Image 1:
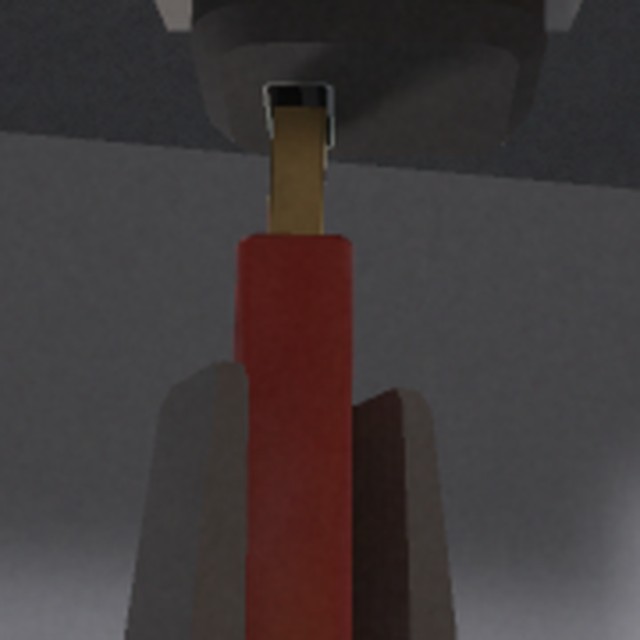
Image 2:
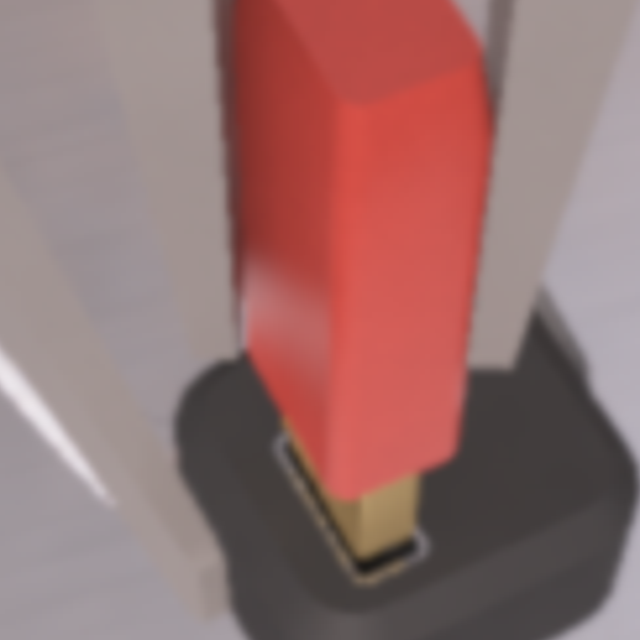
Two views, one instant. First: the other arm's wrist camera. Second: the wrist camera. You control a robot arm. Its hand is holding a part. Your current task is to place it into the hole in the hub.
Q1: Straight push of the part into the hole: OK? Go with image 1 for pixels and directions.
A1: Yes. It's lined up and straight, so slide it straight in.
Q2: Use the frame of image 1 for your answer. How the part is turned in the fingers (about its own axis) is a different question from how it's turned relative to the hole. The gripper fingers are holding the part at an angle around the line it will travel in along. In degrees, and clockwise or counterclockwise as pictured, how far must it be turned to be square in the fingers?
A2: 28 degrees, clockwise
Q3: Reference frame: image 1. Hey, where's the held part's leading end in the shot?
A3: (299, 134)
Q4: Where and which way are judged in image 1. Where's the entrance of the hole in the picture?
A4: (300, 116)
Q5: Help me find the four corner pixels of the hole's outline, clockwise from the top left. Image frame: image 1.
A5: (266, 84), (328, 84), (331, 146), (275, 146)
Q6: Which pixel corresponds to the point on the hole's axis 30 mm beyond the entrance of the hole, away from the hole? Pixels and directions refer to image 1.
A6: (292, 452)
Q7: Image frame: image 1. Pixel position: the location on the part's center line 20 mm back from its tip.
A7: (294, 353)
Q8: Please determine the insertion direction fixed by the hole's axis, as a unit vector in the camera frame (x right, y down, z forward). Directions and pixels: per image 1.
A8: [0.00, -0.91, 0.42]
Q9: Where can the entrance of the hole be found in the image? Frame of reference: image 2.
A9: (350, 496)
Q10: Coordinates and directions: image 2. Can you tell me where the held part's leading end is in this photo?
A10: (348, 480)
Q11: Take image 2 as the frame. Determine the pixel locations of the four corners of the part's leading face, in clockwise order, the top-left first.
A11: (283, 427), (338, 403), (414, 535), (357, 560)
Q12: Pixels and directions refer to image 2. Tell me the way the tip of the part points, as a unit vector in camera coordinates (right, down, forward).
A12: [-0.02, 0.46, 0.89]
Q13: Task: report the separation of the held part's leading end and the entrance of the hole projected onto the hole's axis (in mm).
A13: 1.9
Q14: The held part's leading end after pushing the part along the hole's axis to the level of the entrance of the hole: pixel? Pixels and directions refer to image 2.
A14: (347, 492)
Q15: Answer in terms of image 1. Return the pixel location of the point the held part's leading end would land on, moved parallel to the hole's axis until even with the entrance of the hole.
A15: (299, 115)
